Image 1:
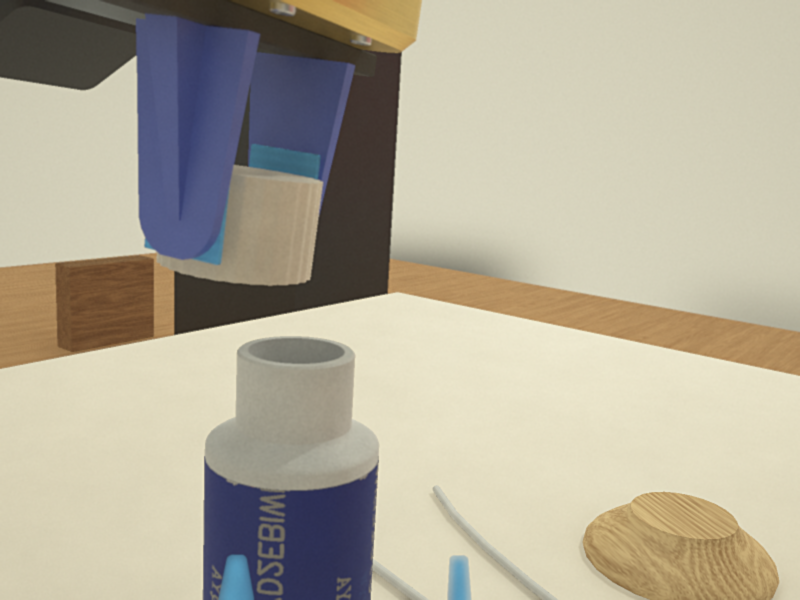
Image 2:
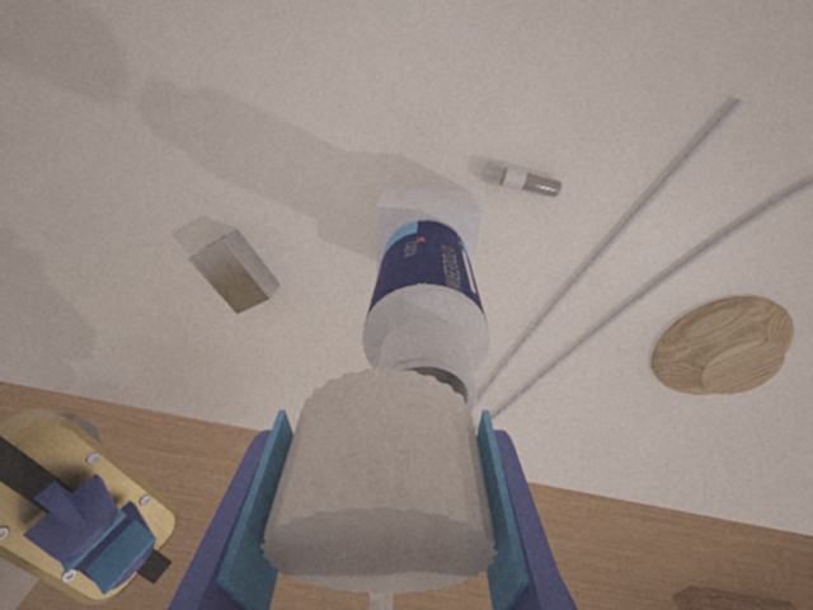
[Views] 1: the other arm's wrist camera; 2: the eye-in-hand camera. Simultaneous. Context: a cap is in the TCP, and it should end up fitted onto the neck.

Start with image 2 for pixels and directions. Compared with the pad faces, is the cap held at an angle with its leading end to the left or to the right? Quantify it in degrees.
0.0°
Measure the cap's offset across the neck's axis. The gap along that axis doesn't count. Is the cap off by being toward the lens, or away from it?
Toward the lens, 12.1 mm.
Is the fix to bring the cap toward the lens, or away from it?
Away from the lens, 12.1 mm.
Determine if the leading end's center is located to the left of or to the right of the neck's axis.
left
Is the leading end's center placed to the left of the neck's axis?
yes
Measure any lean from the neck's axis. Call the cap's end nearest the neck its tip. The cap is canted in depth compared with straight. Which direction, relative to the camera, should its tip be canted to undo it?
Away from the camera
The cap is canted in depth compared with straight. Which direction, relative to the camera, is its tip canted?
Toward the camera
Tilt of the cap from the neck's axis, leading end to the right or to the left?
left
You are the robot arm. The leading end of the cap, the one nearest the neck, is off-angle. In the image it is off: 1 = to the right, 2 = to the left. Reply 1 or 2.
2
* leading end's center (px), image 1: [234, 268]
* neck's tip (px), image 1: [296, 350]
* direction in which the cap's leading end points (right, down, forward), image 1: [-0.15, 0.97, 0.19]
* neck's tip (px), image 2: [425, 398]
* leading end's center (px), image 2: [387, 427]
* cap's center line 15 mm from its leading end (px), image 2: [382, 505]
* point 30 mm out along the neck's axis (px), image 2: [425, 514]
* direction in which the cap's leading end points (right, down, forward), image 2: [0.00, -0.59, 0.81]
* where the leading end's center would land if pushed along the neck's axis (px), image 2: [394, 363]
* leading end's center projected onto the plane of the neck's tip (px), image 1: [233, 349]
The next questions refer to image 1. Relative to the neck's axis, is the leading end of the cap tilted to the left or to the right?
left
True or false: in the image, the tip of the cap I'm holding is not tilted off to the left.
False
